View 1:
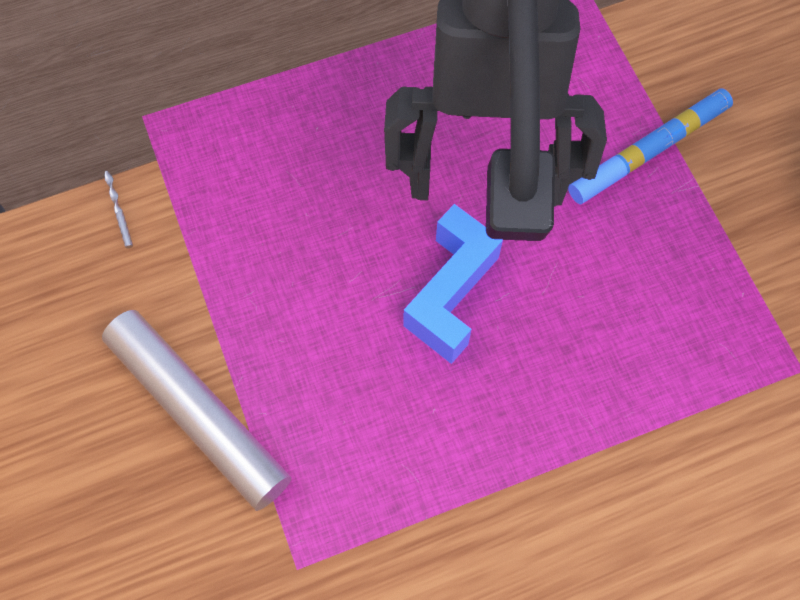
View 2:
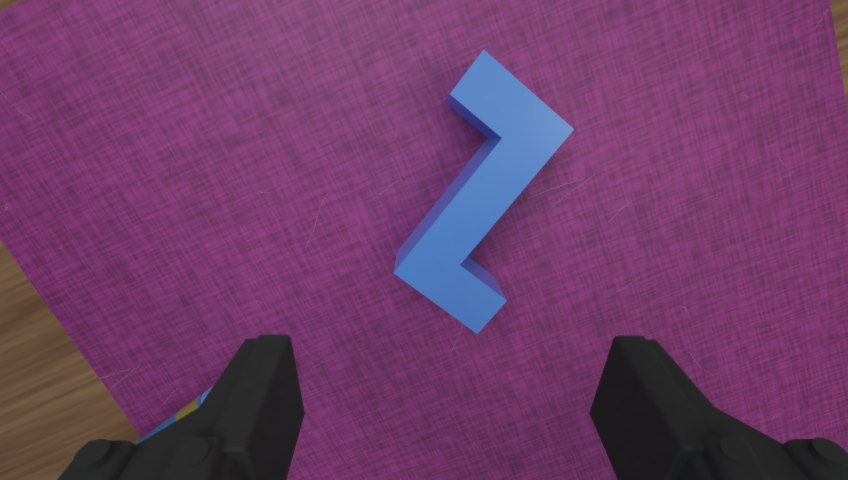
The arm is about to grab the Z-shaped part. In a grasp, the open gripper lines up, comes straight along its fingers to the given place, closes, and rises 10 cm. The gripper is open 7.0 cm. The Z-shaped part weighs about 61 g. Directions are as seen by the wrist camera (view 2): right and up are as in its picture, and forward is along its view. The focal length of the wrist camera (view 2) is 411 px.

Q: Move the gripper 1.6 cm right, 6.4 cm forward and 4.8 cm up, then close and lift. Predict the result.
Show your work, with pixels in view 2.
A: Open fingertips: (391, 198) and (571, 199)
Their height above the table: 1.9 cm
Way in: clear.
The fingers overlap it by 1.3 cm from their tips.
Width at the pads: 4.0 cm
Once gripped, the pads press on it head-on.
Weight: about 61 g
Center of mass: (474, 198)
The pads can hold that.
Answer: It's held firmly, and lifts cleanly.

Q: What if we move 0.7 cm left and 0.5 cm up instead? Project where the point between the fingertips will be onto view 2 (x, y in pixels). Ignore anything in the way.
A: (418, 356)

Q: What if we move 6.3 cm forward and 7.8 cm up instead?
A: (439, 120)

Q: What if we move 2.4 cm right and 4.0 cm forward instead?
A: (514, 336)

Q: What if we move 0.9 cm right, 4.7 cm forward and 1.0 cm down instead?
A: (468, 359)

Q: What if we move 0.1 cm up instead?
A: (450, 372)
